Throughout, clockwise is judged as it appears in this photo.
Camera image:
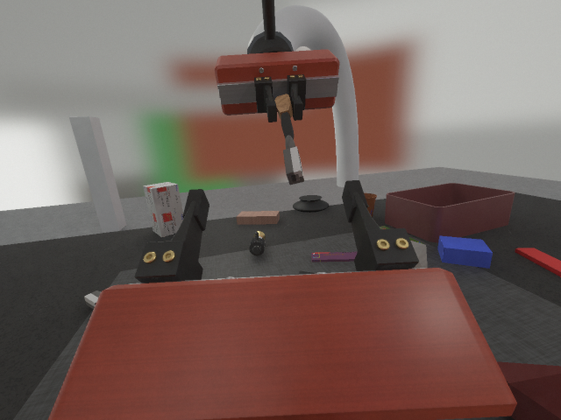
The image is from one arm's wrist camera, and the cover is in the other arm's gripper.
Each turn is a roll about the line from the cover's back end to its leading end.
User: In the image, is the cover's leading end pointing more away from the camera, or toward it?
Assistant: toward

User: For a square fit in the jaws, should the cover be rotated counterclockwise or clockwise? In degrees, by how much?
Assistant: 14 deg clockwise
